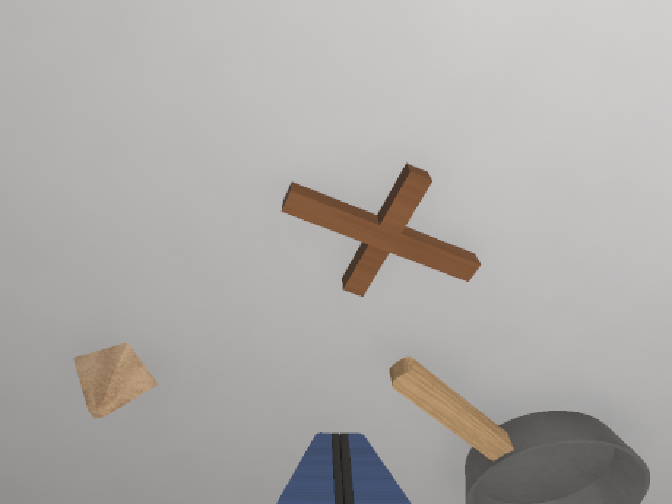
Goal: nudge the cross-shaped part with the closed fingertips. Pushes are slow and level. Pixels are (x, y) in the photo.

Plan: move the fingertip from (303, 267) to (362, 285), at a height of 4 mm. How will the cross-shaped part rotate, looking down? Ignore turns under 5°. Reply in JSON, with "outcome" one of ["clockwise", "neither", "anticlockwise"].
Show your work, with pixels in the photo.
In the photo, it goes mostly right.
The center of mass is at (383, 233).
The push's line passes below the center of mass.
Pushing right, below the center of mass, turns it counterclockwise.
Answer: {"outcome": "anticlockwise"}
